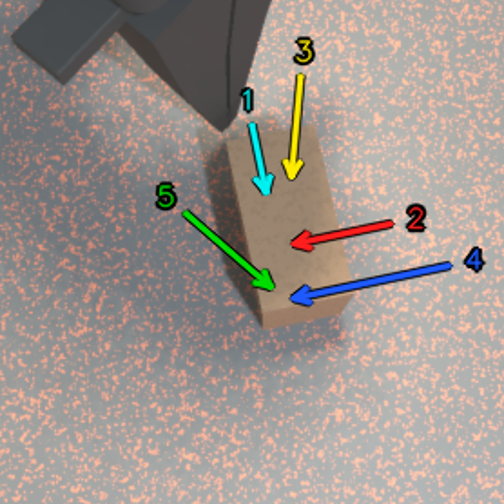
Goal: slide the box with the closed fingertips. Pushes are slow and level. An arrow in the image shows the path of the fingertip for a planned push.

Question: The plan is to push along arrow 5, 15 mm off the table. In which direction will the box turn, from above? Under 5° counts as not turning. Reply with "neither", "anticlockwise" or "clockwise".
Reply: anticlockwise
